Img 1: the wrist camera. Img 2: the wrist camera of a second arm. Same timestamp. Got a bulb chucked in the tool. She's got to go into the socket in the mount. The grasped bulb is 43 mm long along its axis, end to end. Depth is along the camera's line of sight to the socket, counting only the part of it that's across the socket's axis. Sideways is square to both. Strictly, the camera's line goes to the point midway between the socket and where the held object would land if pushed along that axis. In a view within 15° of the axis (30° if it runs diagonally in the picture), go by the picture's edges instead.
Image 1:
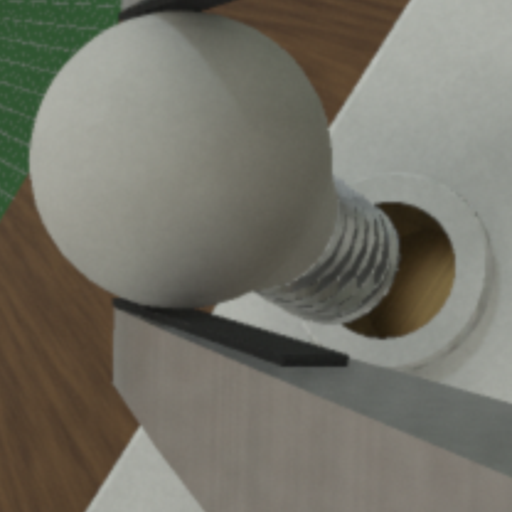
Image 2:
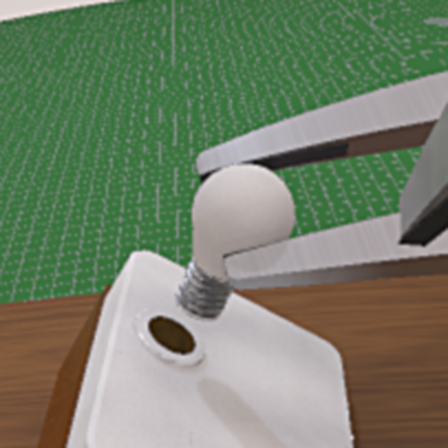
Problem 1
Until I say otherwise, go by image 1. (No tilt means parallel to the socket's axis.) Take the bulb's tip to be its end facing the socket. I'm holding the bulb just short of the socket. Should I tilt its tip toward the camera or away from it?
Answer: Away from the camera.

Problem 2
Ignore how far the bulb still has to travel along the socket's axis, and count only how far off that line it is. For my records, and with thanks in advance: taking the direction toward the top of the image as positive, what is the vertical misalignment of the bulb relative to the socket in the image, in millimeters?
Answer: -1.6 mm

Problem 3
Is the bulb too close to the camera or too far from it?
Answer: Too close

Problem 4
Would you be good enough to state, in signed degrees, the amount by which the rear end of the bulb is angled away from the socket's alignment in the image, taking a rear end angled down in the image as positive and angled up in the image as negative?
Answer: -3°

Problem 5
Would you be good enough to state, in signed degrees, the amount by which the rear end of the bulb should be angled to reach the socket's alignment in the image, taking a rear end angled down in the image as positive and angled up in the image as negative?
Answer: +3°

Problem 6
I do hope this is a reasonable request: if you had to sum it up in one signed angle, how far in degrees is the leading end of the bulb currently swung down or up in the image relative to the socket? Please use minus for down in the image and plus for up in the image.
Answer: -3°
